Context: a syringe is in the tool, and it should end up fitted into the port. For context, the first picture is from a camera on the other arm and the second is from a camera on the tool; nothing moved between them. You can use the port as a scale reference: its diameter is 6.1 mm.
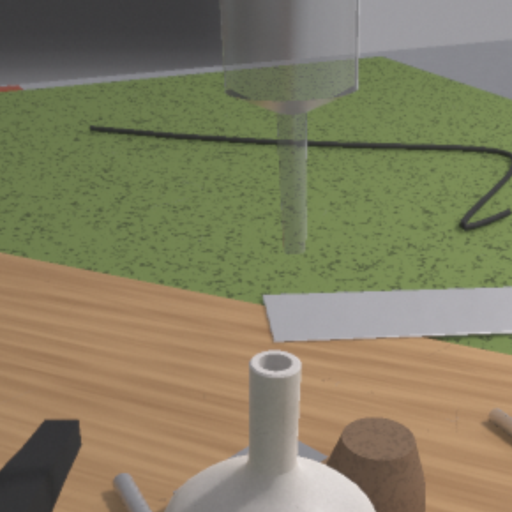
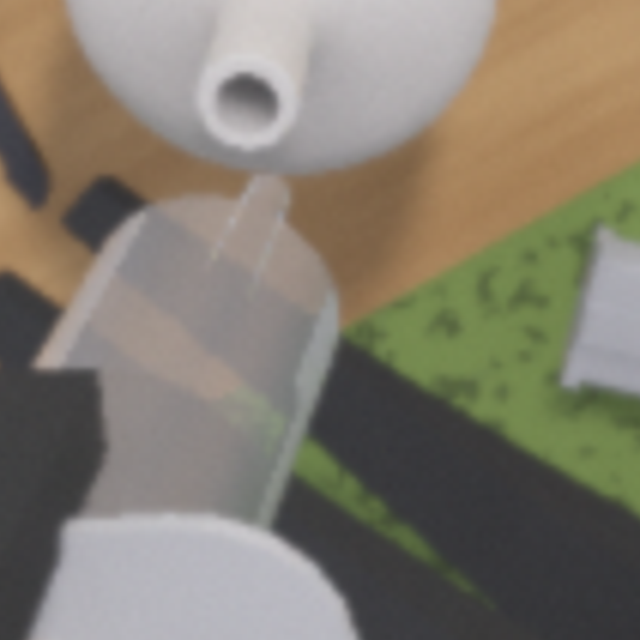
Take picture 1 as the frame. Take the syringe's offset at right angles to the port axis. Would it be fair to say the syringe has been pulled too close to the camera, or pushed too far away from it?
pulled

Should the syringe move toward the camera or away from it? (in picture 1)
away

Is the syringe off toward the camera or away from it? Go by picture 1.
toward

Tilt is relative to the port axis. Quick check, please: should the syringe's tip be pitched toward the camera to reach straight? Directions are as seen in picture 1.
No

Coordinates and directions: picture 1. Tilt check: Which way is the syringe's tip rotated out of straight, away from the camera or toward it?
The tip is rotated 4° toward the camera.

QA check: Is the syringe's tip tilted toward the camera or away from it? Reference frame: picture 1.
The tip is tilted 4° toward the camera.

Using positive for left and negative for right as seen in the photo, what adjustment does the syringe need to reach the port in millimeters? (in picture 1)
+2.6 mm

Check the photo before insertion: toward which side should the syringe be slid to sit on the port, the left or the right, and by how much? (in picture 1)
The left, 2.6 mm

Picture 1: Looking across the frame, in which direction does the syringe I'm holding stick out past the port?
To the right.

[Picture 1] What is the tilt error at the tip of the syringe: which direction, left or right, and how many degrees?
Right, 3°

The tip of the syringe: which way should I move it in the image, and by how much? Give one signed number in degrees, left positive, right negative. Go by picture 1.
3°
